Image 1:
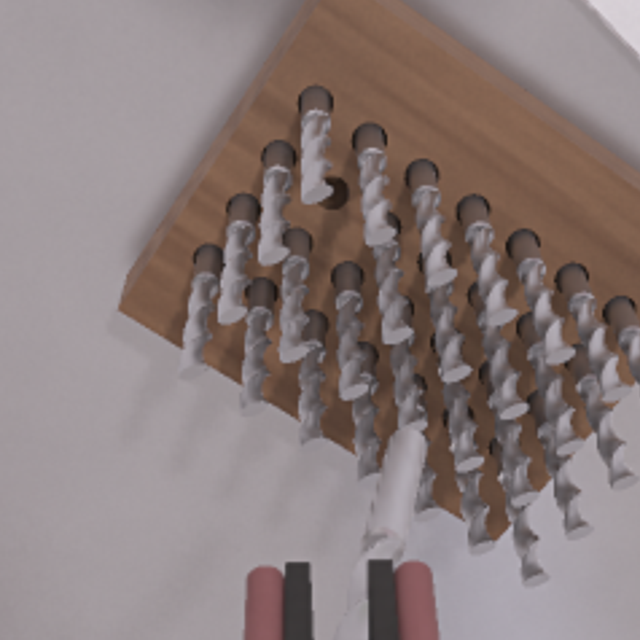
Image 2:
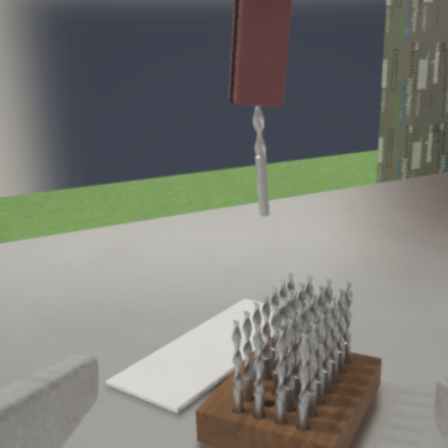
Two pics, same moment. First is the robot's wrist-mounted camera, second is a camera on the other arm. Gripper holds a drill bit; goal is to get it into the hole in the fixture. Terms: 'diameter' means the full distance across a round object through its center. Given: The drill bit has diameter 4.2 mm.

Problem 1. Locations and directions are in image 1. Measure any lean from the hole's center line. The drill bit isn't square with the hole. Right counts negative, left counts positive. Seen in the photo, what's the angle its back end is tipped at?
9°
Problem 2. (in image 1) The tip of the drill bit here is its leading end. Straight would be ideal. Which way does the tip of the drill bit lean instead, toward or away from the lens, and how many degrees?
Away from the lens, 5°
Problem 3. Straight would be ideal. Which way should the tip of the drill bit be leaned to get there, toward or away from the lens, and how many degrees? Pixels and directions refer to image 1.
Toward the lens, 5°
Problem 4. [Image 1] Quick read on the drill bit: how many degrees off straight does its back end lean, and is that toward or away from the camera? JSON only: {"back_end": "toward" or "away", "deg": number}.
{"back_end": "toward", "deg": 5}
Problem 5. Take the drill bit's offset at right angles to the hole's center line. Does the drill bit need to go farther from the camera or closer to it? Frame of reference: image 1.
Closer to the camera, by 0.8 mm.
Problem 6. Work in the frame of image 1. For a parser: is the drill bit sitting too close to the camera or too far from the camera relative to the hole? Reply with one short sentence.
It is too far from the camera.
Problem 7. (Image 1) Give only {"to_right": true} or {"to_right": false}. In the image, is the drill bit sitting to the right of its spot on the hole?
{"to_right": true}
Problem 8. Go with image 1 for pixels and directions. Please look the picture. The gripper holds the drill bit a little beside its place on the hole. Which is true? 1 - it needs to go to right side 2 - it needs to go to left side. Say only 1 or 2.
2
